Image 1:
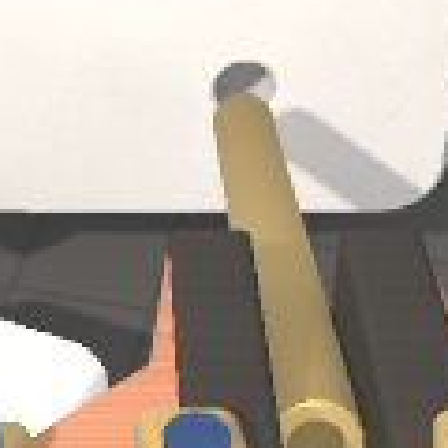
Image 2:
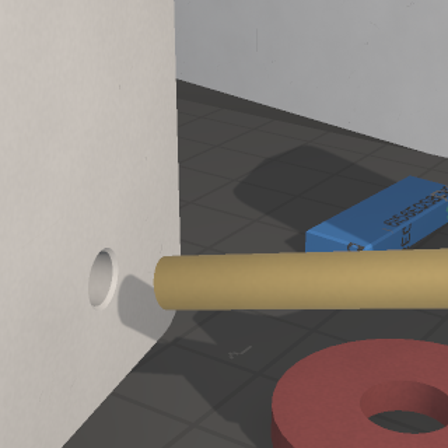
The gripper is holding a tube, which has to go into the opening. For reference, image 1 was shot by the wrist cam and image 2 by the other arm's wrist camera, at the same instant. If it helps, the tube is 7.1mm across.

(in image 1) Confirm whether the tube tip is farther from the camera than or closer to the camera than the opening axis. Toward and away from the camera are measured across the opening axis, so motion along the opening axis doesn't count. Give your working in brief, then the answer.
Image 1: tip at [242, 121], opening at [245, 91]
Image 2: tip at [166, 283], opening at [103, 279]
Let g be the gap along the axis, d the offset away from image 1's camera, and s the offset to the right in image 1
s ≈ -0.9 mm
In image 1 it looks 3.5 mm out along the axis: 0.52 g + 0.85 d = 3.5
In image 2 it looks 8.1 mm out along the axis: 0.9 g + 0.28 d + 0.33 s = 8.1
Solving: g = 9.9 mm, d = -2.0 mm
Final answer: closer
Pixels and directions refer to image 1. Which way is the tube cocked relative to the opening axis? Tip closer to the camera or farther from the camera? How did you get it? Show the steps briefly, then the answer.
If it were straight, the tube would be seen about 33° from end-on
It's seen about 21° from end-on
Its tail end leans 33 - 21 = 12° closer to the camera, so its tip points farther from the camera
Final answer: farther
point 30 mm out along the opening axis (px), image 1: [270, 238]
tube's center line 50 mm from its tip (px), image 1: [291, 335]
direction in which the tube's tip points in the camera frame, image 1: [0.01, -0.34, 0.94]
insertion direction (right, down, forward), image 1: [0.00, -0.52, 0.85]
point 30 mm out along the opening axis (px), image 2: [314, 316]
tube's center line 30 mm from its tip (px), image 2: [386, 279]
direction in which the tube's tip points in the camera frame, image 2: [-0.94, 0.00, 0.34]
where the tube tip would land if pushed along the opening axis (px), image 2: [98, 271]
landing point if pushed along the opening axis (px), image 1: [235, 78]
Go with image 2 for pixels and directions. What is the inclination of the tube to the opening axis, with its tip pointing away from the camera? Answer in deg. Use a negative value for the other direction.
+6
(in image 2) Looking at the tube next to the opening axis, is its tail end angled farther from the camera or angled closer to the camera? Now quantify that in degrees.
closer, 6°
